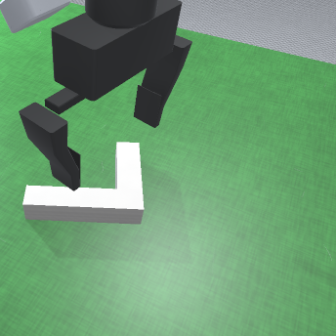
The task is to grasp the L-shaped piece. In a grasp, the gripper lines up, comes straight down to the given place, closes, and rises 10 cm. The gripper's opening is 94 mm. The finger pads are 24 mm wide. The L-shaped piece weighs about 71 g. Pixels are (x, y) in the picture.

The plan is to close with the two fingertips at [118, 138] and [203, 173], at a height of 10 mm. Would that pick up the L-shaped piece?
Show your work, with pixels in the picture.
Way in: clear.
The fingers overlap it by 11 mm from their tips.
They only catch its edge, so the first finger pushes it aside.
Answer: No.
